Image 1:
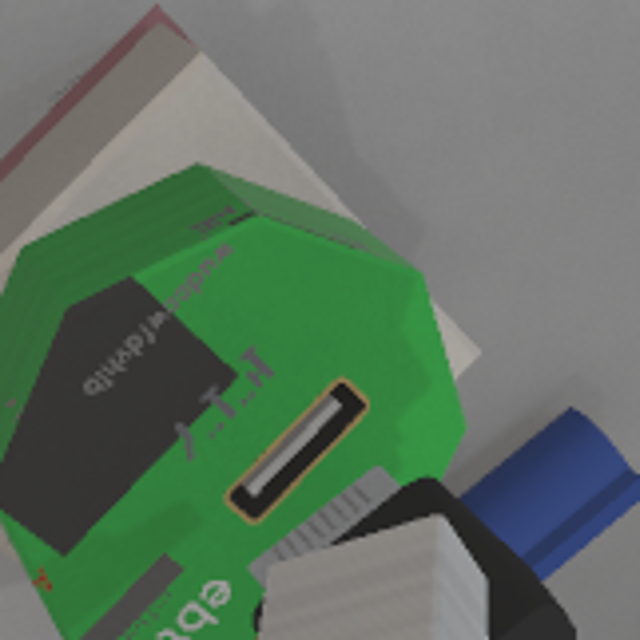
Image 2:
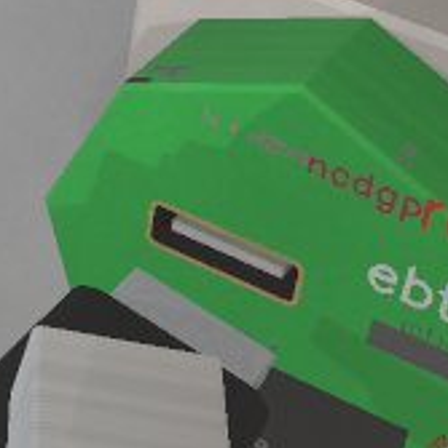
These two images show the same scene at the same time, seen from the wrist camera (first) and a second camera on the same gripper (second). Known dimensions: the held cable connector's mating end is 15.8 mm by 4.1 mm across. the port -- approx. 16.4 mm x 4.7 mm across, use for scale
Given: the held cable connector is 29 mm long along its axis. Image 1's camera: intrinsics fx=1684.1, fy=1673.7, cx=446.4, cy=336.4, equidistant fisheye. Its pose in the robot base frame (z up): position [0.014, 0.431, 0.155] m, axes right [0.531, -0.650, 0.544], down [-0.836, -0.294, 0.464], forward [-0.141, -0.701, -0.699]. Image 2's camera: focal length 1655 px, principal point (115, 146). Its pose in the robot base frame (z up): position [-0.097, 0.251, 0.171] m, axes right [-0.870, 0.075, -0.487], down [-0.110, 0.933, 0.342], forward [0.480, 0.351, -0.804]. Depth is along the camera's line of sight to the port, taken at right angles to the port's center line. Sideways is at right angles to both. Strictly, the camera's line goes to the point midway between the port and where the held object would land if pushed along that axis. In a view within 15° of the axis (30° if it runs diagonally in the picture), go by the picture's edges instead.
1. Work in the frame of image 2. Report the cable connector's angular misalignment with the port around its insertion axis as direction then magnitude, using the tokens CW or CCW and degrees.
CW 9.9
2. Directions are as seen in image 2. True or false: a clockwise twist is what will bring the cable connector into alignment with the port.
False
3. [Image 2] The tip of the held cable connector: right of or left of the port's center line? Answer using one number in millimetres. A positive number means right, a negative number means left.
2.9
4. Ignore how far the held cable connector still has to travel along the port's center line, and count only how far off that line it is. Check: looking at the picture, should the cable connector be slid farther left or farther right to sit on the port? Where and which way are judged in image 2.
Farther left
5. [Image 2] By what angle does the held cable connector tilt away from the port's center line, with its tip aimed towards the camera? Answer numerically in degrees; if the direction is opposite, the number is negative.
0.1
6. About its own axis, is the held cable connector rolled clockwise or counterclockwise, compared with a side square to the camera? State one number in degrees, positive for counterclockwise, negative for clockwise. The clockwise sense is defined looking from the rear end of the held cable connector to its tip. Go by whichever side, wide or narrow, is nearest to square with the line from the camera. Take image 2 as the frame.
13.1
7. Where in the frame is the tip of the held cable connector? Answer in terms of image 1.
(321, 527)
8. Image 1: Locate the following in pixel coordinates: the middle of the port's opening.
(297, 451)
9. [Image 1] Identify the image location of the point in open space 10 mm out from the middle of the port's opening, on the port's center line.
(340, 498)
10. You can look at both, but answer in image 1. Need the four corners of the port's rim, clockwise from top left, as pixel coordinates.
(340, 379), (367, 405), (254, 521), (226, 497)
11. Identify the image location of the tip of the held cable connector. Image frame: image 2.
(200, 323)
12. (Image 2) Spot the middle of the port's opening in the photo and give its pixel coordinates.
(223, 252)
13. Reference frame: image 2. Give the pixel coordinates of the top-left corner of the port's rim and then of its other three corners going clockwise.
(155, 203), (300, 267), (292, 303), (149, 239)
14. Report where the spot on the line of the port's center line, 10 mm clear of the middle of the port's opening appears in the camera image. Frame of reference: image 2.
(175, 304)
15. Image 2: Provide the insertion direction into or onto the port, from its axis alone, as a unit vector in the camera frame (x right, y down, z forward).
[0.51, -0.45, 0.73]
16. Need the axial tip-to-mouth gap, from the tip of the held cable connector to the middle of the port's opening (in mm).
11.0
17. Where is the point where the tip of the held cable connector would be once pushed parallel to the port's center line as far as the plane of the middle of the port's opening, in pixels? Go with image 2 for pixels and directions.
(251, 265)
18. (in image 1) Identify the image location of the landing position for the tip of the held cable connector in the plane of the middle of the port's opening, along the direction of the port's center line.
(275, 474)
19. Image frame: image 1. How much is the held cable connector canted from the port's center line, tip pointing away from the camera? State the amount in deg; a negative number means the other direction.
0.0
